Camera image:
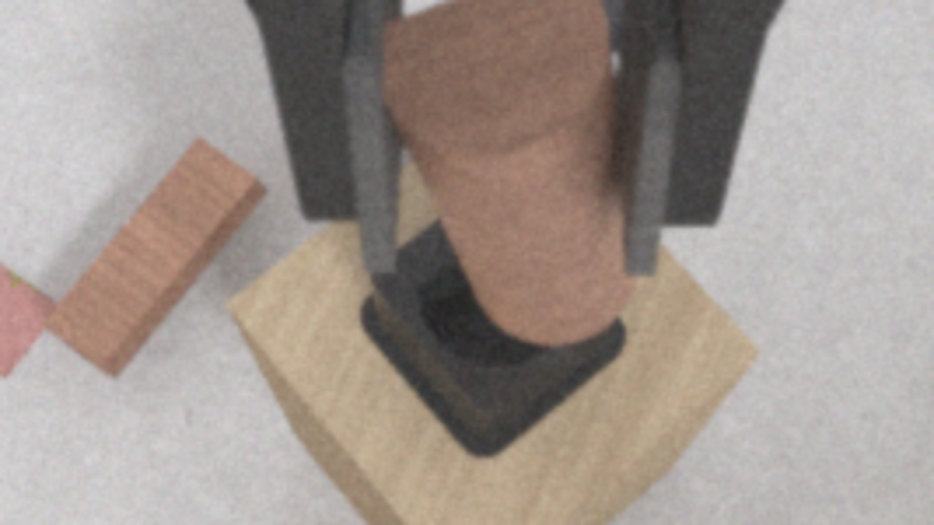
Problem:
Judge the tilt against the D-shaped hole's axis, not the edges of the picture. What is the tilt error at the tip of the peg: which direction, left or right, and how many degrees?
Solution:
Right, 10°
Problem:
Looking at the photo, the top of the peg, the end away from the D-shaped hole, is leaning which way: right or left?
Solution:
left
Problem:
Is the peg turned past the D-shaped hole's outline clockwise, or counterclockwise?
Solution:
clockwise
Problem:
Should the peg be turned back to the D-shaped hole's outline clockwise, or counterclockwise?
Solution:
counterclockwise
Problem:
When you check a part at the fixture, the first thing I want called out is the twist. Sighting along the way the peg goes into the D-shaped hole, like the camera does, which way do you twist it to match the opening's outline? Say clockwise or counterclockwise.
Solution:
counterclockwise
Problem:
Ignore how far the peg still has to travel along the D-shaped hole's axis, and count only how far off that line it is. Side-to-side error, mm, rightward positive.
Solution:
5.2 mm
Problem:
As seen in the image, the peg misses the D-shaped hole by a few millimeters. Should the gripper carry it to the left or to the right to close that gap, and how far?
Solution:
To the left, 5.2 mm
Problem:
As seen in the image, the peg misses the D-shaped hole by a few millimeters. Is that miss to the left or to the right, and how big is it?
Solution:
To the right, 5.2 mm
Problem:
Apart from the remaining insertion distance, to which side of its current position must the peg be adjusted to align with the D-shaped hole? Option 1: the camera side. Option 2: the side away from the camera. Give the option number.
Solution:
2
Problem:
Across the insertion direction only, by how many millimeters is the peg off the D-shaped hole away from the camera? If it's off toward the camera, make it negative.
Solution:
-4.6 mm
